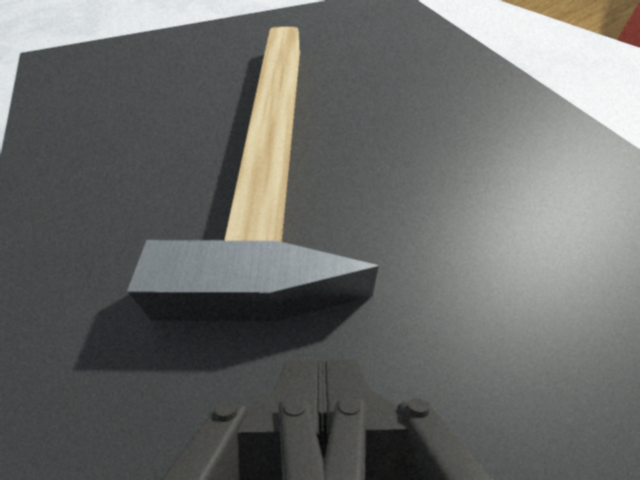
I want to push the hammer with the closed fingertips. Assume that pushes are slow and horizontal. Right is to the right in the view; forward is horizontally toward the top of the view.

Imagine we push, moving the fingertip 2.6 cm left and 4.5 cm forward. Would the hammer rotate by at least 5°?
No
